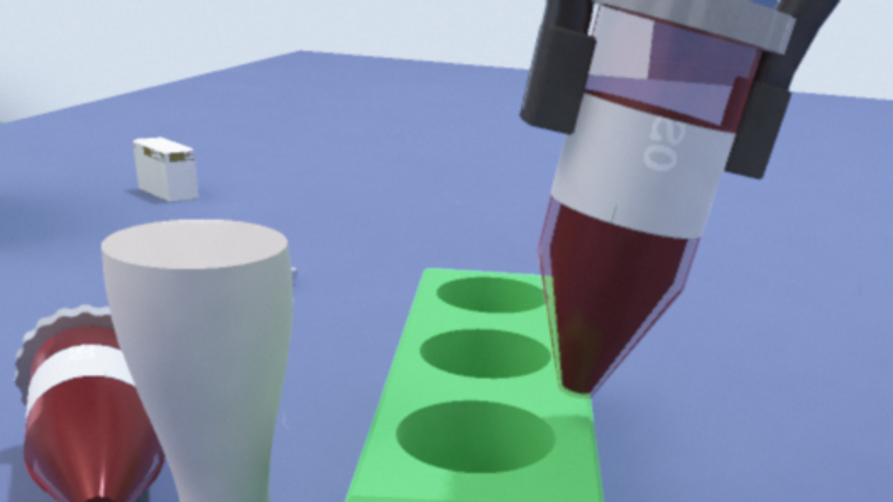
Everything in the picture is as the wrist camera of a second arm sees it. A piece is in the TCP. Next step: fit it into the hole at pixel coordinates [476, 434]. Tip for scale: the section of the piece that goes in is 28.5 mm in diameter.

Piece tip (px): [575, 391]
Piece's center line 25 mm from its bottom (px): [610, 270]
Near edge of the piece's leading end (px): [575, 398]
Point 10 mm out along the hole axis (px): [478, 386]
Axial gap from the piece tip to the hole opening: 6.6 mm
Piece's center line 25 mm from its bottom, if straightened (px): [586, 268]
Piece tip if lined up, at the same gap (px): [477, 403]
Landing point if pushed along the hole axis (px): [572, 421]
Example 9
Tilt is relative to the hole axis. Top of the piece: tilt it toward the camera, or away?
Toward
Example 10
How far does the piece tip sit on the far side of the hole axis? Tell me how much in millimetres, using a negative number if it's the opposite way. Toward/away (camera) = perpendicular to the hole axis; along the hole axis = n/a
8.6
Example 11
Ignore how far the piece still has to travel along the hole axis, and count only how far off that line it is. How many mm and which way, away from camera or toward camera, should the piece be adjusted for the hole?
8.6 mm toward the camera.
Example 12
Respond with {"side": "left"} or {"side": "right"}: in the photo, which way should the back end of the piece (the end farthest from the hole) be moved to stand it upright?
{"side": "left"}
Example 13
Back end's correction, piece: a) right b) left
b
